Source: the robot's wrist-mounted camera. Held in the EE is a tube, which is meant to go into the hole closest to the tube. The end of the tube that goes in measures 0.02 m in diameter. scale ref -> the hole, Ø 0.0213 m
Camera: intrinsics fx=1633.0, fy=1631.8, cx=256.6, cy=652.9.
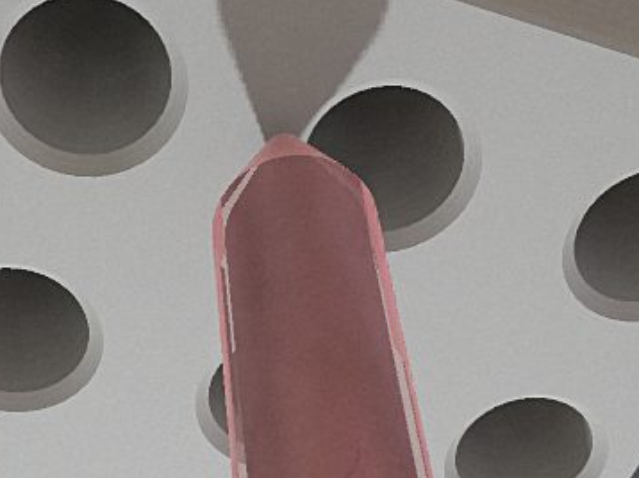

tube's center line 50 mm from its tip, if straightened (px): (319, 398)
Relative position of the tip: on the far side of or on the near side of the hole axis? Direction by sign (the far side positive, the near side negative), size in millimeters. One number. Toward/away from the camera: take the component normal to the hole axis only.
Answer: -6.5
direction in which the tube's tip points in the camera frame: [-0.07, -0.73, 0.68]
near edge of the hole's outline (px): (373, 95)
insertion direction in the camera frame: [-0.07, -0.73, 0.68]
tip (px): (283, 151)
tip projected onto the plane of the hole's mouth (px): (282, 145)
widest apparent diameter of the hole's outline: 166 px
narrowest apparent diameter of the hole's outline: 143 px
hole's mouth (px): (385, 169)
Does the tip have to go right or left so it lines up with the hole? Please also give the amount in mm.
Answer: right, 12.3 mm
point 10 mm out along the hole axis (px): (394, 212)
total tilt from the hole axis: 0 degrees
